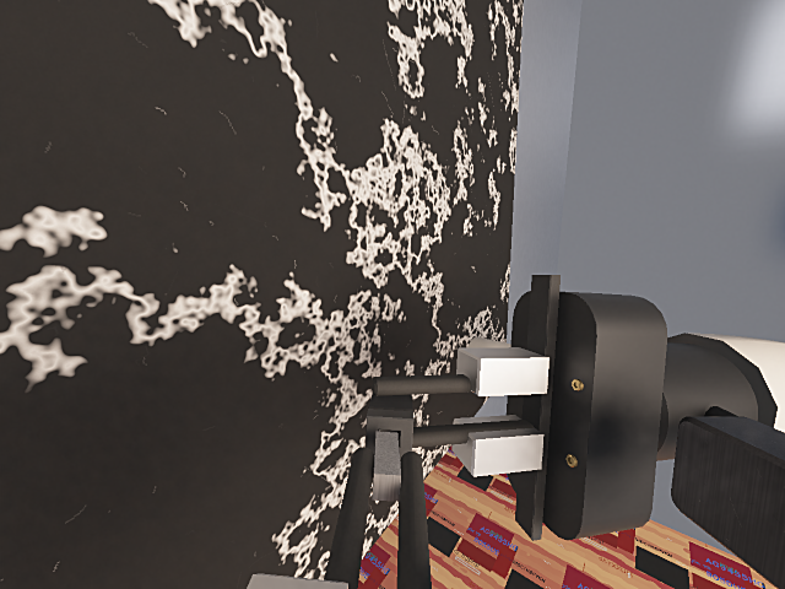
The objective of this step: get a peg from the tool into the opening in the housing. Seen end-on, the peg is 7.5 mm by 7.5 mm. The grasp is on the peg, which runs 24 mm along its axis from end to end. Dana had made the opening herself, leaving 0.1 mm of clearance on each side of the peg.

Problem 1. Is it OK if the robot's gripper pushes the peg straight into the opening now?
Not yet. Swing the peg's back end 3° left, pivoting on its tip. Move the peg 0.9 mm right and 1.8 mm away from the camera. Then push it straight in.
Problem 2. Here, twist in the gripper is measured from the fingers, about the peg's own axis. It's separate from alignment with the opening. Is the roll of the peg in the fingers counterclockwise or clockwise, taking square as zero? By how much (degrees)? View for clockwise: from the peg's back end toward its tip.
0°
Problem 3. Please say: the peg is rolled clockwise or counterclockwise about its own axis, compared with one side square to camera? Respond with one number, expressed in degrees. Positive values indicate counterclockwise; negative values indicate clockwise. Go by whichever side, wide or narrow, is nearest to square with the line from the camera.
-5
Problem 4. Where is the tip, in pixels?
(386, 442)
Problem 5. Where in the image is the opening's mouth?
(388, 441)
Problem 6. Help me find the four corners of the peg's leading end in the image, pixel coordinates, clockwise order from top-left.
(376, 431), (397, 432), (396, 453), (374, 452)
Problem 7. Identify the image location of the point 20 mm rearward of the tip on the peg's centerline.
(386, 478)
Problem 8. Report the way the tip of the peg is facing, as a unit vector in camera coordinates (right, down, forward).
[-0.03, -0.06, 1.00]
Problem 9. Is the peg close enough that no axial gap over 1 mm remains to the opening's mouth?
No
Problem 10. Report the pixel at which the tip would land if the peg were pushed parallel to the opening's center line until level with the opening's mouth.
(386, 435)
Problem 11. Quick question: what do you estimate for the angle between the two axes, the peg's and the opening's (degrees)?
3°
